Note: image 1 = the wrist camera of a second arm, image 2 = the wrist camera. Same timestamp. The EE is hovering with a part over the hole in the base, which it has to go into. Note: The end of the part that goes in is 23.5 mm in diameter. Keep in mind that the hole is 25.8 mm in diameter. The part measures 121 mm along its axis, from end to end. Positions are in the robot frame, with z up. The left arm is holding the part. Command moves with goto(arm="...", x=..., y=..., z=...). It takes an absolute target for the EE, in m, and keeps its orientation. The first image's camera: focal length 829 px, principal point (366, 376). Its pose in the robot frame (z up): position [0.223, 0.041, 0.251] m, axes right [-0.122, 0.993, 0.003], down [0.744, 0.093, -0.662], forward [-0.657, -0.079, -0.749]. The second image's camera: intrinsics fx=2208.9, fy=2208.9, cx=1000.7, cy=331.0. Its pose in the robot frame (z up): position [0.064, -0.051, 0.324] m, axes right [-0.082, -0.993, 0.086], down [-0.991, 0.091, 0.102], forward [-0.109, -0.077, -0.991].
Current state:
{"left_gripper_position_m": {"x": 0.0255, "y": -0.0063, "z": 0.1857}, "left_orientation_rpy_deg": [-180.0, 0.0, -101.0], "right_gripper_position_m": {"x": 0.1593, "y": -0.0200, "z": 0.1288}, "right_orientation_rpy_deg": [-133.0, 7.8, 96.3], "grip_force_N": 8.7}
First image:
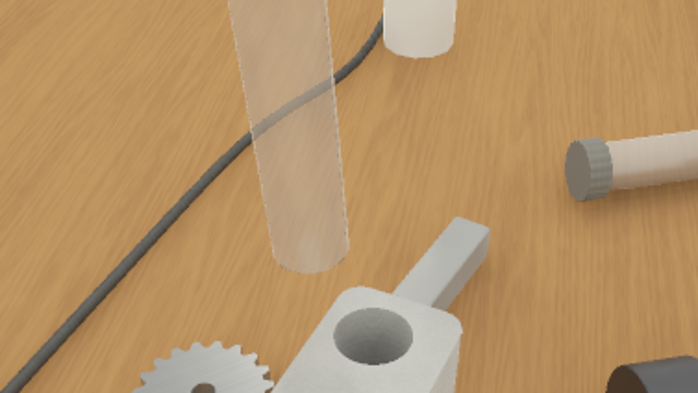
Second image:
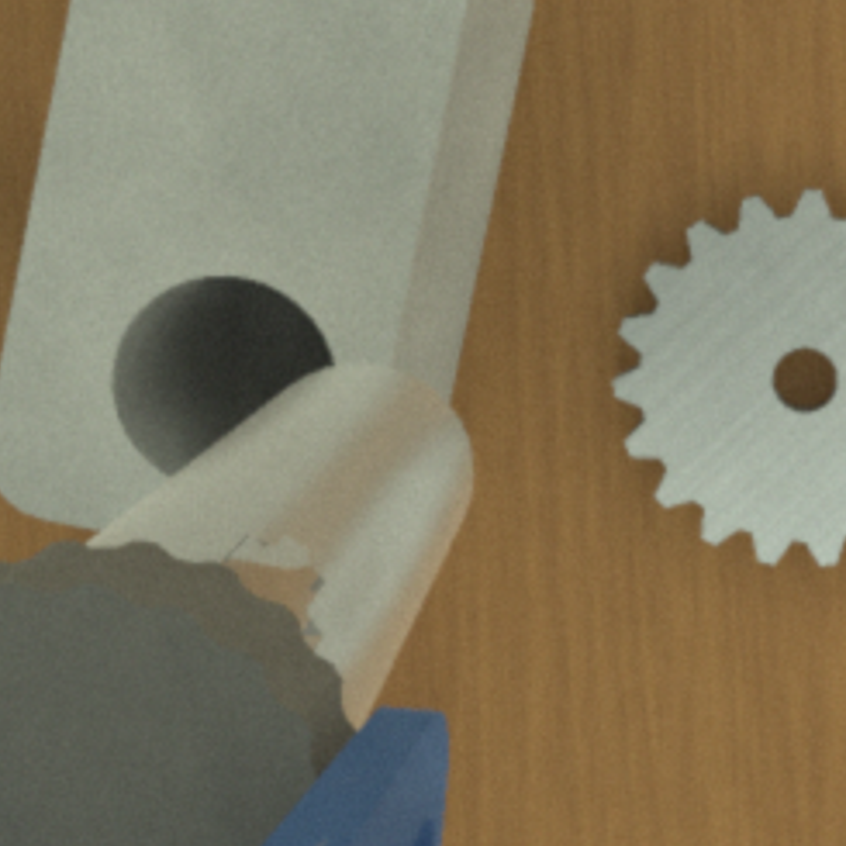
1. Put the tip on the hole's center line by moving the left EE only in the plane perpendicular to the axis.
goto(arm="left", x=0.0334, y=0.0140, z=0.1857)
